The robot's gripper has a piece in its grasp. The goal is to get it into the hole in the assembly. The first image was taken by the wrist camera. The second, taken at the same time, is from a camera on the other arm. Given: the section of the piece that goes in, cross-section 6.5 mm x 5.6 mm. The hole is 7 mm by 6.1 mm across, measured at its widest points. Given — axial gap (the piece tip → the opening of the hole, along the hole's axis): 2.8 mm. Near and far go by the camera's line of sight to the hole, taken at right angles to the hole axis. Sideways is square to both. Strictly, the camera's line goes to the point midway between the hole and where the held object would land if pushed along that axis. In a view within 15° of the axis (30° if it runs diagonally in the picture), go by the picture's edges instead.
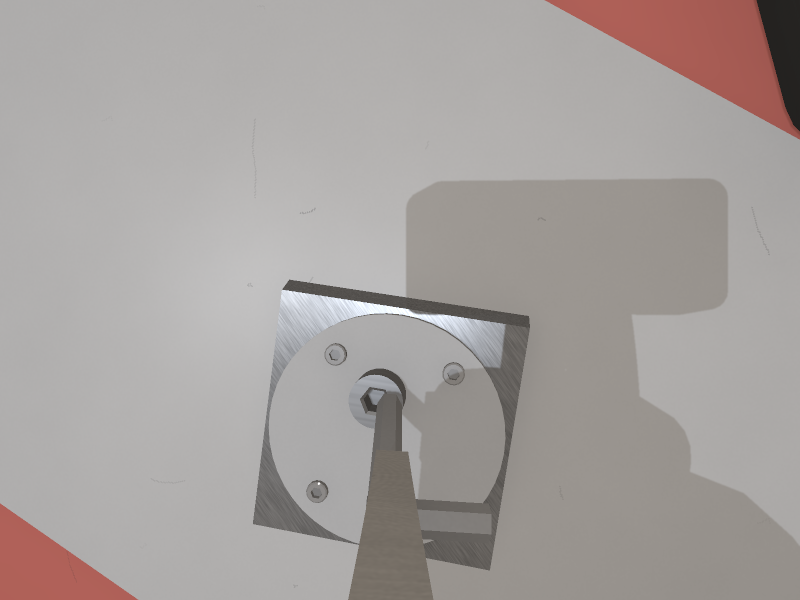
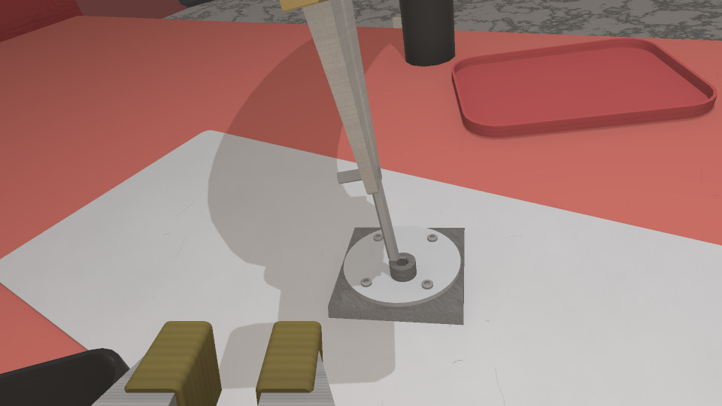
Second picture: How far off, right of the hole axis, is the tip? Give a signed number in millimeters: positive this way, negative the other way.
-4.2

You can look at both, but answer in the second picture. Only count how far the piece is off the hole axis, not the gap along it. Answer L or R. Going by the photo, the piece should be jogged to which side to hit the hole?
R

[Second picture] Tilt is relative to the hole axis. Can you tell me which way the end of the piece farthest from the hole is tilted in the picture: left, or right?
Left

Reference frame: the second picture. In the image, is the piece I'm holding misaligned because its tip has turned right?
Yes

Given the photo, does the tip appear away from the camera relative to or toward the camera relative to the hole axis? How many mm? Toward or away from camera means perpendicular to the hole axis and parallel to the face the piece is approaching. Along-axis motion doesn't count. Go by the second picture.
toward, 0.2 mm

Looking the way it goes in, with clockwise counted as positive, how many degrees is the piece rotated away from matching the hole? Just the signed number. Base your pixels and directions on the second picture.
-4

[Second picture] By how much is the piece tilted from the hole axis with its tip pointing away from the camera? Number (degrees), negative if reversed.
-8

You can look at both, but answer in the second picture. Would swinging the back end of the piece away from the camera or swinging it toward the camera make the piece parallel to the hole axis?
toward
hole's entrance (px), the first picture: [375, 401]
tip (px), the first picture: [389, 403]
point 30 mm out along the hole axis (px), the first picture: [354, 436]
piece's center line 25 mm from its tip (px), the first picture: [387, 445]
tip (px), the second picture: [394, 258]
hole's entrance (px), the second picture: [402, 261]
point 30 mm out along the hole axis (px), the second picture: [397, 217]
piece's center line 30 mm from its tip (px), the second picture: [382, 211]
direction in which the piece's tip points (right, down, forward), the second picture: [0.24, 0.88, 0.41]
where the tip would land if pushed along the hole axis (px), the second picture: [394, 262]
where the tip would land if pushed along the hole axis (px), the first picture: [390, 400]
